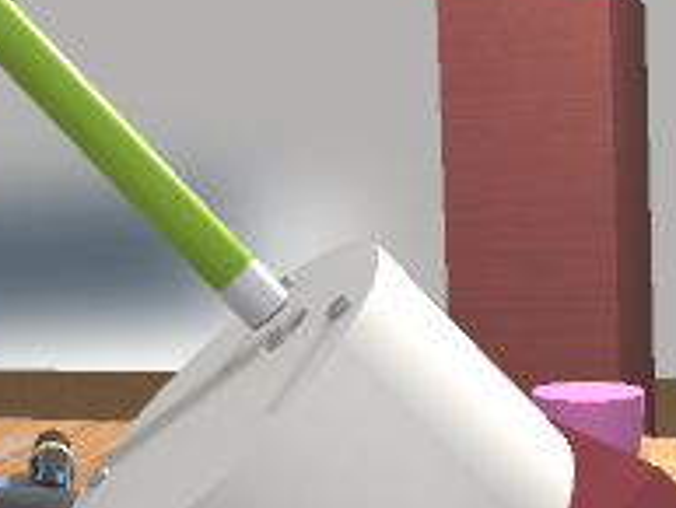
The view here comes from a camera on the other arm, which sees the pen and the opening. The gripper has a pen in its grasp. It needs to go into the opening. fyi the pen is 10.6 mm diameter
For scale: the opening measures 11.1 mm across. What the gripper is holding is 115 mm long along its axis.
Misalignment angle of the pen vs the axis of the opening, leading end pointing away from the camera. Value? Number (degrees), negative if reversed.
-3

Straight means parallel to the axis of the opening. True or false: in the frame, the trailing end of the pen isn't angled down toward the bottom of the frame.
True

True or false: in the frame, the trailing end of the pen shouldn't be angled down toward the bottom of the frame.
False

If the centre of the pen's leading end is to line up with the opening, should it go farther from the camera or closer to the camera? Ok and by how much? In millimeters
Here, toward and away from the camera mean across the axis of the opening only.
Unclear from this view: somewhere between 4.0 mm closer and 9.0 mm farther. I'd look again from closer, or from another side.

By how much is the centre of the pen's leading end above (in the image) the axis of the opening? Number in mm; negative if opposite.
0.8
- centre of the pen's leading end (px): (272, 314)
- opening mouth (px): (283, 331)
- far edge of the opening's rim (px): (279, 327)
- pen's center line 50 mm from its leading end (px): (102, 135)
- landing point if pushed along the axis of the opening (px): (285, 327)
